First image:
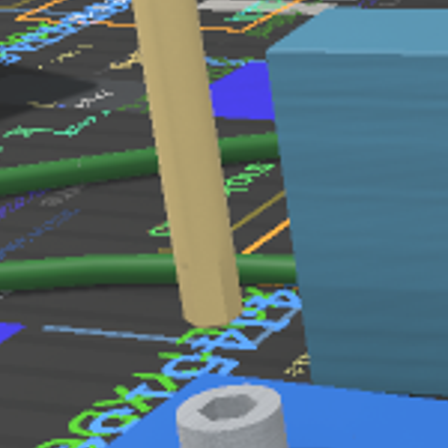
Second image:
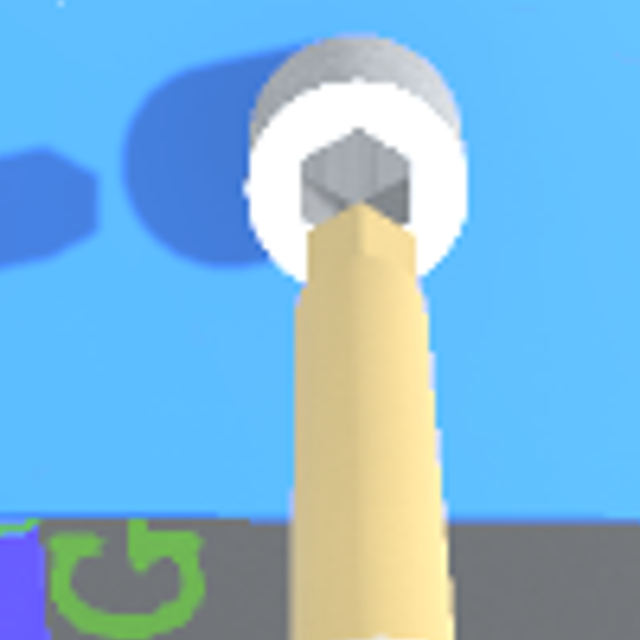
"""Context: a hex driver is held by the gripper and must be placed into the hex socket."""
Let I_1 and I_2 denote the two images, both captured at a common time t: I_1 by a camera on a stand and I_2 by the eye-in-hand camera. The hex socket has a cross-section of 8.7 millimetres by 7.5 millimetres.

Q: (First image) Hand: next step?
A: It's lined up and straight, so slide it straight in.
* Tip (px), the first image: [214, 318]
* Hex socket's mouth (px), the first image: [228, 407]
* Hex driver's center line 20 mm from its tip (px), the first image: [193, 187]
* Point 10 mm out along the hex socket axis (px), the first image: [218, 344]
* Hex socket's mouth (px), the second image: [357, 190]
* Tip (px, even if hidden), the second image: [358, 261]
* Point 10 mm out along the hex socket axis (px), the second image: [359, 241]
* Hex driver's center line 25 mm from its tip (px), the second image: [364, 412]
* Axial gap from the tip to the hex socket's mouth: 14.1 mm
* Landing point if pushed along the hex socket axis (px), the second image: [356, 188]
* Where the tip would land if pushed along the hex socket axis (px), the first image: [228, 407]

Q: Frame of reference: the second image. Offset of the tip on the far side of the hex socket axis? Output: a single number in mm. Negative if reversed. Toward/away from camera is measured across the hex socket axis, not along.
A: -0.1
